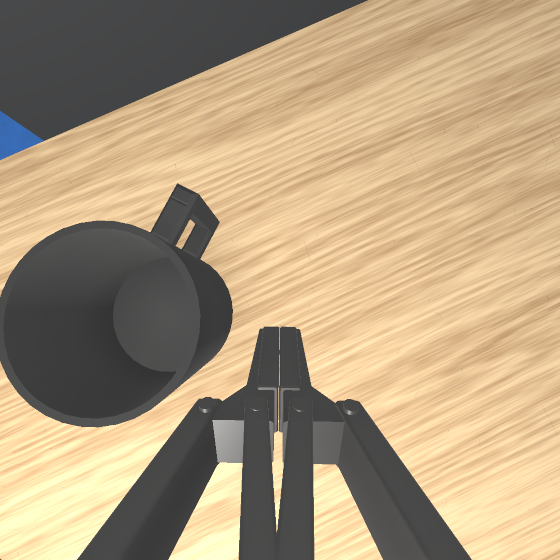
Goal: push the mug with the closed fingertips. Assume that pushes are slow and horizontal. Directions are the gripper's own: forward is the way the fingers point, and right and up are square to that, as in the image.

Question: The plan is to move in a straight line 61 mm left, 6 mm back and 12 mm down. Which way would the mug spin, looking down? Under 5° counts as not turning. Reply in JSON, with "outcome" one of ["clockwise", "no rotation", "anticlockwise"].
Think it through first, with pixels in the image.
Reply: The push goes from (279, 346) to (143, 374).
In the image, it goes mostly left.
The center of mass is at (154, 306). Projected to the push's height, it's at (118, 308).
The push's line passes below the center of mass.
Pushing left, below the center of mass, turns it clockwise.
Answer: {"outcome": "clockwise"}

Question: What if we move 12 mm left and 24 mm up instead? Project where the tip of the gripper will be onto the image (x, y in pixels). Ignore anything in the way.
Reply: (250, 301)

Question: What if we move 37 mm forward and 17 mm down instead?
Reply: (279, 330)

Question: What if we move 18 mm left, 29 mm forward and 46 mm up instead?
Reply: (242, 230)

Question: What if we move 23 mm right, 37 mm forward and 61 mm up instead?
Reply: (330, 196)
